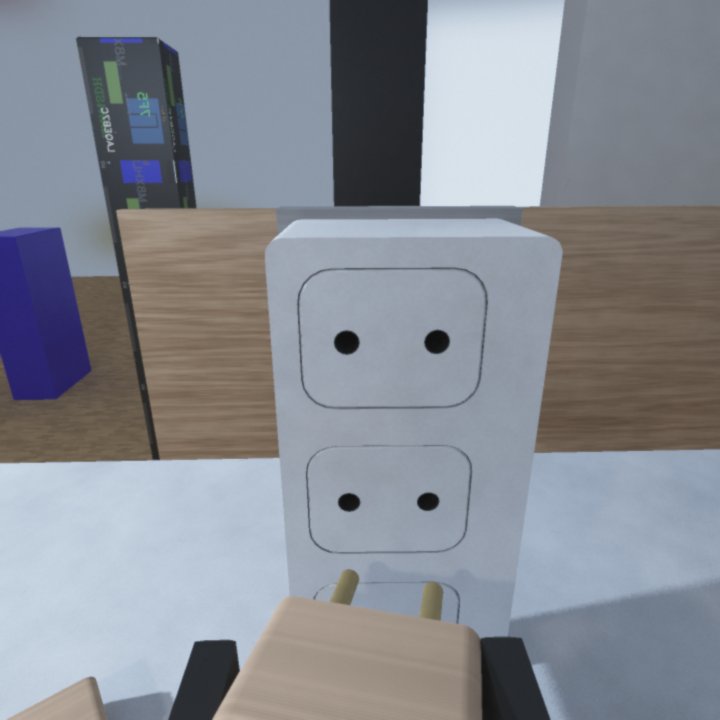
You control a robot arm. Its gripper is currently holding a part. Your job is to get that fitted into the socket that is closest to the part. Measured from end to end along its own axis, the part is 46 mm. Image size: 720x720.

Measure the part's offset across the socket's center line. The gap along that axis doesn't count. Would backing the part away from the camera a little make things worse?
Yes

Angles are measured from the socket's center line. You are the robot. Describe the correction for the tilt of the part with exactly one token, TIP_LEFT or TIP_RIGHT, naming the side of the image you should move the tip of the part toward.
TIP_LEFT

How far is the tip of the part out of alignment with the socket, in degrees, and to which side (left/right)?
12.4 degrees, right

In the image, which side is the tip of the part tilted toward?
Right

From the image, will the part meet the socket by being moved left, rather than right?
No

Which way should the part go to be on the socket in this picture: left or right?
right

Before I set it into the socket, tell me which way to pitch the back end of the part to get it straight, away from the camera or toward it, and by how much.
Away from the camera by 11.1°

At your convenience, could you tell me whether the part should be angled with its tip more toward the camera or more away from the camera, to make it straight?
Toward
